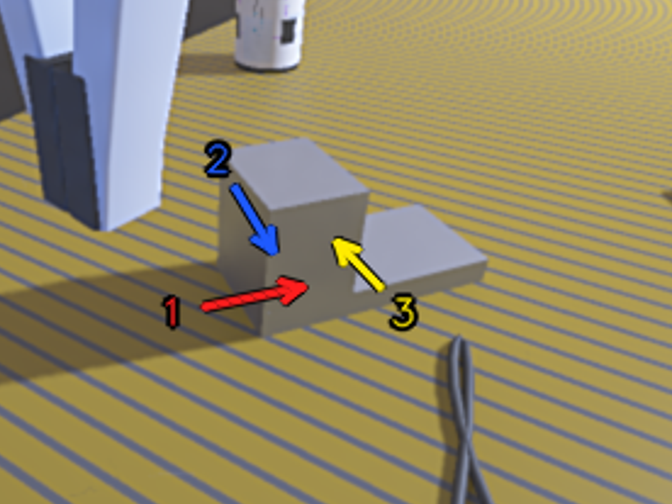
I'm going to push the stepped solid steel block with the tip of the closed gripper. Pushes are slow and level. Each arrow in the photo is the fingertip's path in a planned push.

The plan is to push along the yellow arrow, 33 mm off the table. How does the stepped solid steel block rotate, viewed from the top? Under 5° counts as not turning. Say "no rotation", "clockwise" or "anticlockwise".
no rotation
